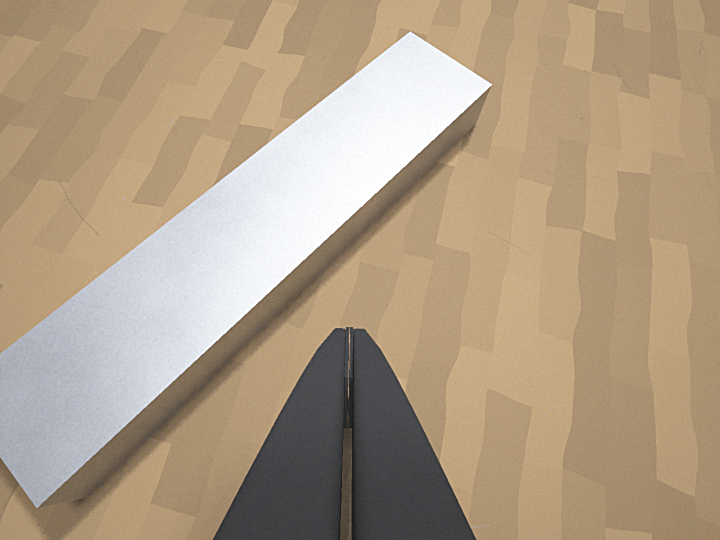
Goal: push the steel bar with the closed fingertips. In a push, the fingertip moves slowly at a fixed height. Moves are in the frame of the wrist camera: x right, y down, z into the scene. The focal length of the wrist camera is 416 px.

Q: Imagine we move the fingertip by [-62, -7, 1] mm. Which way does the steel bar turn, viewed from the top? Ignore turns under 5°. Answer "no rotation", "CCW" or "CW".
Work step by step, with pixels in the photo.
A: The push goes from [349, 349] to [148, 323].
In the photo, it goes mostly left.
The center of mass is at [274, 226]. Projected to the push's height, it's at [271, 217].
The push's line passes below the center of mass.
Pushing left, below the center of mass, turns it clockwise.
Answer: CW

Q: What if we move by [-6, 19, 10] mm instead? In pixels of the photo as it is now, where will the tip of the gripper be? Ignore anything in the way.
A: [330, 401]

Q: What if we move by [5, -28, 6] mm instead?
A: [366, 257]

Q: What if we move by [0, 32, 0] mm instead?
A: [349, 454]

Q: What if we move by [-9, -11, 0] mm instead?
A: [321, 313]

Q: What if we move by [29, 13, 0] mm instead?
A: [446, 392]

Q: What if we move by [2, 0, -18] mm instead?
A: [354, 362]

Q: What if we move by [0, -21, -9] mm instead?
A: [348, 279]
